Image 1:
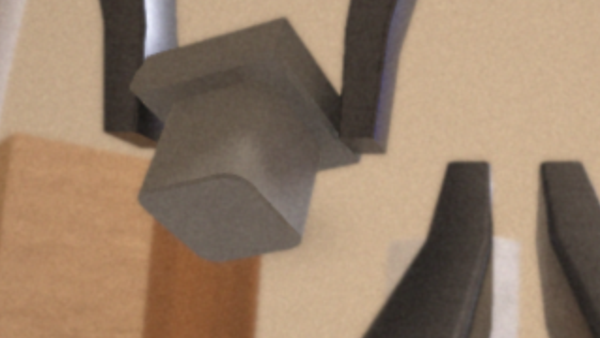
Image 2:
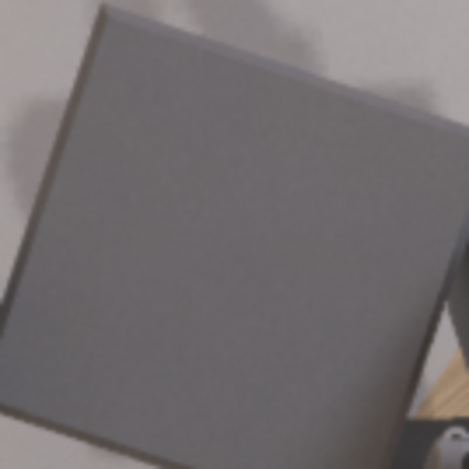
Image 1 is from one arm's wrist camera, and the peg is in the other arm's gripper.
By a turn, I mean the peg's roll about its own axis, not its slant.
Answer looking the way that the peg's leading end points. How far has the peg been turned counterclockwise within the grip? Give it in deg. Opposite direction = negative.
-19
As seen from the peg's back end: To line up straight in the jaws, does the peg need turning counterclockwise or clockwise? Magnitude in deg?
Counterclockwise, 19 degrees
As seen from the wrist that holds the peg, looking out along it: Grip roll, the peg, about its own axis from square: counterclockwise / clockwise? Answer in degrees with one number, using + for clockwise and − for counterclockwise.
+19
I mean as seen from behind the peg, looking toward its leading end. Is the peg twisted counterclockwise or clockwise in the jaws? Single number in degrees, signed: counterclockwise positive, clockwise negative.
-19
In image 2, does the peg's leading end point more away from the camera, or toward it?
Away
